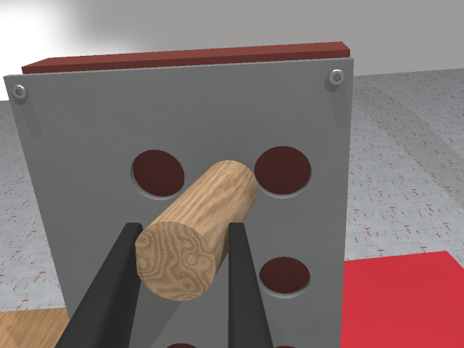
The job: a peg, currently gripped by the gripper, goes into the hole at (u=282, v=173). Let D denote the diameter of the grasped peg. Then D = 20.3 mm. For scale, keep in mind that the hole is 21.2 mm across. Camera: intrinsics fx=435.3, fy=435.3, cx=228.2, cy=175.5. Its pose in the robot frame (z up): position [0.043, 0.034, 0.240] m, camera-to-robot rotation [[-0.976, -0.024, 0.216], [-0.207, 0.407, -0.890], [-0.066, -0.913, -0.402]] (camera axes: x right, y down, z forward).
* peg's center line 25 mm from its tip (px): (211,211)
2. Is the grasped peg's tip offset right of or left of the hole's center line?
left
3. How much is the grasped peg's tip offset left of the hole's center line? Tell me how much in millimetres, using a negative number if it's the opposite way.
+18.5
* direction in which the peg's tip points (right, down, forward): [0.23, -0.27, 0.94]
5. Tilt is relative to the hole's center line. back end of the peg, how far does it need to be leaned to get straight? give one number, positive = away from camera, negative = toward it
+8°
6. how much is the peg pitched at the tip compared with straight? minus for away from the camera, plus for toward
-8°
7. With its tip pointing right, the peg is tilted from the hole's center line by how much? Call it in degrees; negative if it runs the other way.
+8
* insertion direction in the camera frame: [0.10, -0.41, 0.91]
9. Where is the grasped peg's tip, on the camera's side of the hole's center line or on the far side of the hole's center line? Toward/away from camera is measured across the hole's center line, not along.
far side
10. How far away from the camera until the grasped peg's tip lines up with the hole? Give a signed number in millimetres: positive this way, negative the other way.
-4.2
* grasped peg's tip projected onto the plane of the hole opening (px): (232,178)
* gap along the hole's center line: 8.0 mm
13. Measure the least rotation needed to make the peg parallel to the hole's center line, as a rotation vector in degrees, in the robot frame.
[-8, -1, 7]
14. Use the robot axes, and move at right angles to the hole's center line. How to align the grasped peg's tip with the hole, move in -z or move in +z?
+z
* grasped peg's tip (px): (230,187)
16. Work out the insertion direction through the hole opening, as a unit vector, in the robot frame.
[0.11, -0.99, 0.00]
